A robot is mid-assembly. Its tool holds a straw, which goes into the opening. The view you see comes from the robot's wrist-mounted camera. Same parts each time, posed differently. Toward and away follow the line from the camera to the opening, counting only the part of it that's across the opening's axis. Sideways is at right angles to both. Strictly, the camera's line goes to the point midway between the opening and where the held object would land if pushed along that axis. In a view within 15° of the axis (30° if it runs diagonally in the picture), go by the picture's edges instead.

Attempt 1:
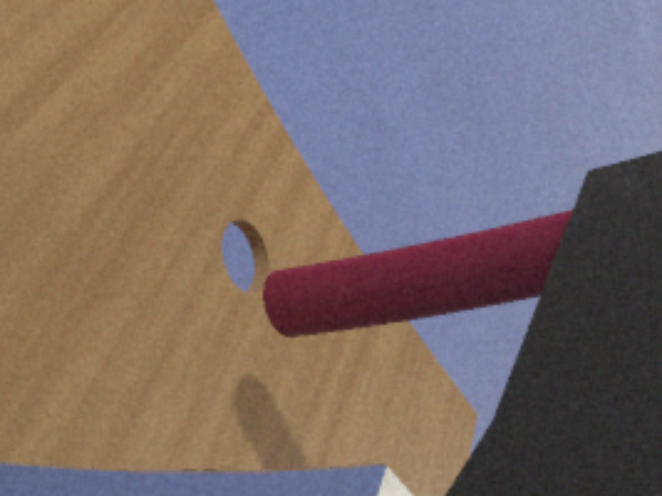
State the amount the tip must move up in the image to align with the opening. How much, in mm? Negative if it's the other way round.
6.5
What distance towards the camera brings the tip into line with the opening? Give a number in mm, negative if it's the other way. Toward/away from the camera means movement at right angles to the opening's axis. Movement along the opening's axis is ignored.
-10.8
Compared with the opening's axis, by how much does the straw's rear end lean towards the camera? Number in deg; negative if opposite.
1
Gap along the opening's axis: 12.5 mm

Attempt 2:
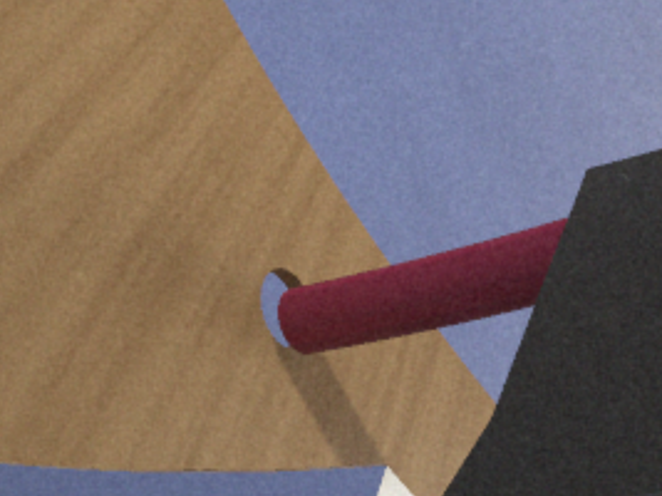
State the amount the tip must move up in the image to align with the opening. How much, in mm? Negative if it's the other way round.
1.8
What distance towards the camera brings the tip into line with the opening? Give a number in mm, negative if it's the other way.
-1.2
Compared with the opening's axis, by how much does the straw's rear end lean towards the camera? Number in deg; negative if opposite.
2
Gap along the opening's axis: 2.4 mm

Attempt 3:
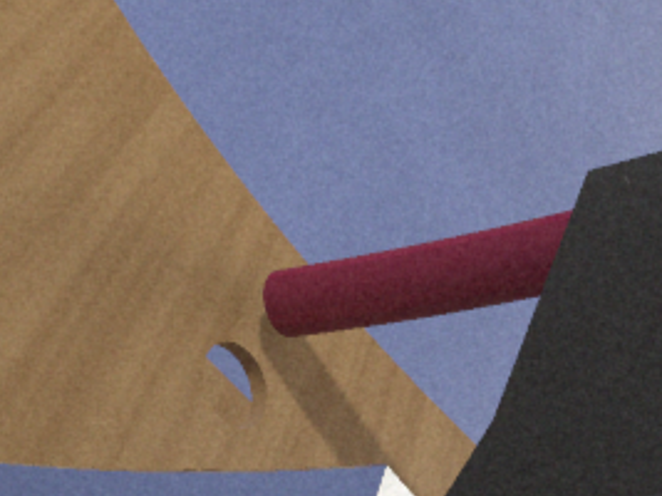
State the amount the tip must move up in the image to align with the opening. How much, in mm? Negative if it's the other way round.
-7.9
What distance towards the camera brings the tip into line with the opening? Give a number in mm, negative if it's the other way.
8.3
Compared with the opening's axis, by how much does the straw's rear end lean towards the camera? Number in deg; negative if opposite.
-3
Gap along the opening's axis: 3.6 mm

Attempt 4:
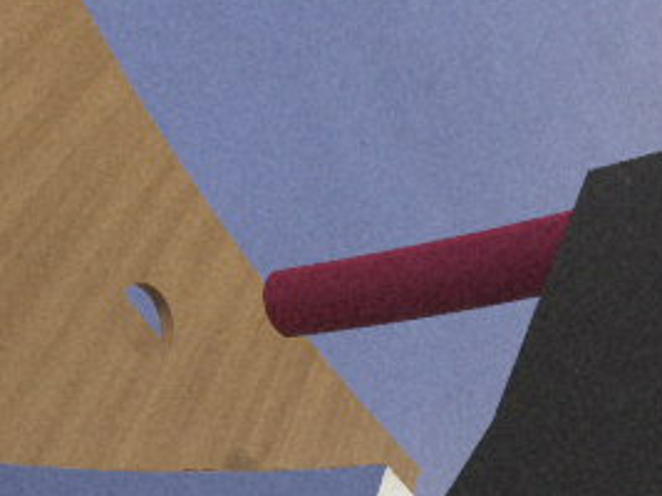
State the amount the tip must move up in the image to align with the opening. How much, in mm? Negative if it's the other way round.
0.0
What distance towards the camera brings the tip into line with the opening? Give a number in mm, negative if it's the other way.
0.0
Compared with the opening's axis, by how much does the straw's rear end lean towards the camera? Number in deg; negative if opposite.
0
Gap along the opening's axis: 22.9 mm

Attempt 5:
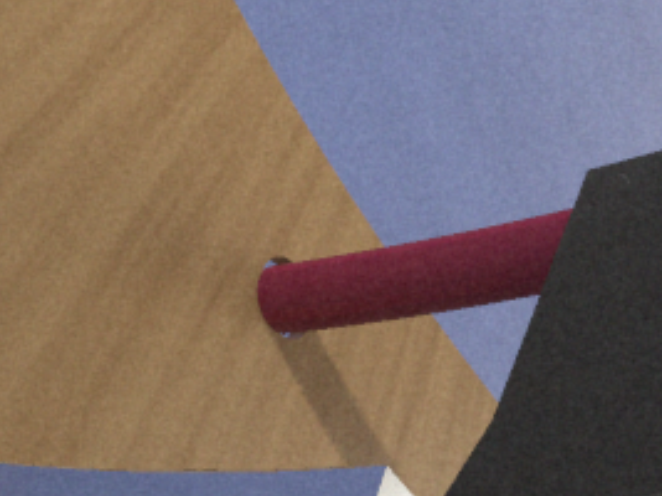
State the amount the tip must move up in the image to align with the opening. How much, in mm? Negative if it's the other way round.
0.1
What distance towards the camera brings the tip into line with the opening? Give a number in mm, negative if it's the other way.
-2.1
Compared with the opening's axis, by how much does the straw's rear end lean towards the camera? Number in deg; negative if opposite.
-1
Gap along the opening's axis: 0.2 mm
